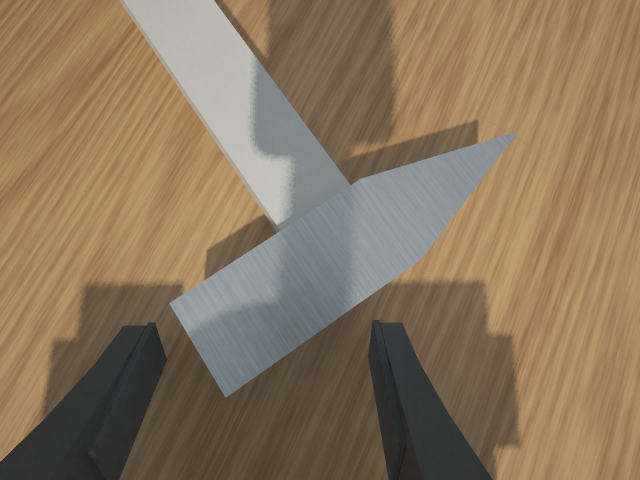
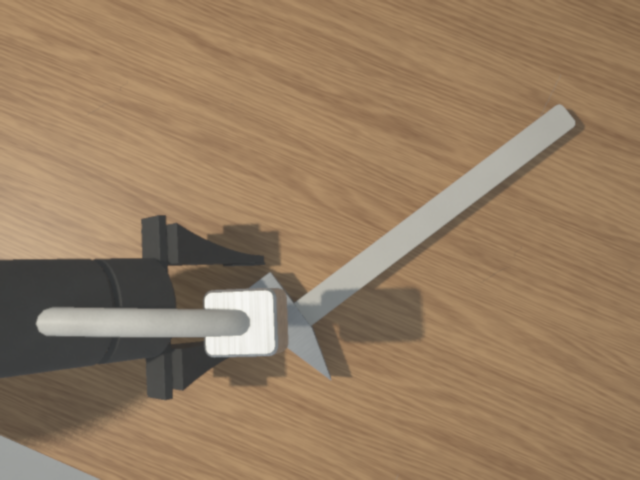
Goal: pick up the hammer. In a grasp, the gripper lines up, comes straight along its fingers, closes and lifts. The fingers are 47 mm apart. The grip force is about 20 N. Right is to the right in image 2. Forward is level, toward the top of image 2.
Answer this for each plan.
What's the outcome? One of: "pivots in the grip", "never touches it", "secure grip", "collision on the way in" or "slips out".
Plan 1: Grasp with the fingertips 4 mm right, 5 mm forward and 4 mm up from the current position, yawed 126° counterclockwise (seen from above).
secure grip
